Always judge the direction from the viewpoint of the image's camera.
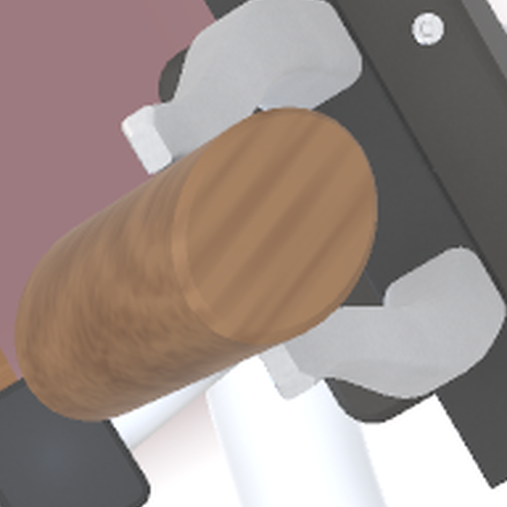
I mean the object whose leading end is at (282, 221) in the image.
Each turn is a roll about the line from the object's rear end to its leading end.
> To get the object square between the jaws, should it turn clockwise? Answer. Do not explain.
Yes

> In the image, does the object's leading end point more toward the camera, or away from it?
Toward
